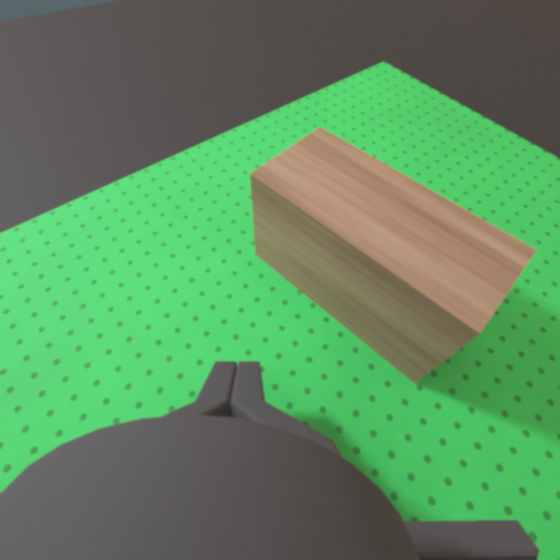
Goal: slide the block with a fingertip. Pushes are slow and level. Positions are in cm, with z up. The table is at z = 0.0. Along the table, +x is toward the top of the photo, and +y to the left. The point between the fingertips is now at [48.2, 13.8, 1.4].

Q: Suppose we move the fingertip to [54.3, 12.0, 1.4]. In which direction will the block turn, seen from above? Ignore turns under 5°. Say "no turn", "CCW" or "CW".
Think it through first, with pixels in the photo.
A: The push goes from [237, 386] to [290, 238].
In the photo, it goes mostly up.
The center of mass is at [366, 252]. Projected to the push's height, it's at [360, 266].
The push's line passes left of the center of mass.
Pushing up, left of the center of mass, turns it clockwise.
Answer: CW

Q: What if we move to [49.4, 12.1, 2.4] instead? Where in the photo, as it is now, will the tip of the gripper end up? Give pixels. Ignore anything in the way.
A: [293, 341]

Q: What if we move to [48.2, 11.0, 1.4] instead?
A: [326, 387]

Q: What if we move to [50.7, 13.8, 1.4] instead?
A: [242, 317]

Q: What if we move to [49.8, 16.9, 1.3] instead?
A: [150, 340]

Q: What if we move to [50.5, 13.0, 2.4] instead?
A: [262, 307]
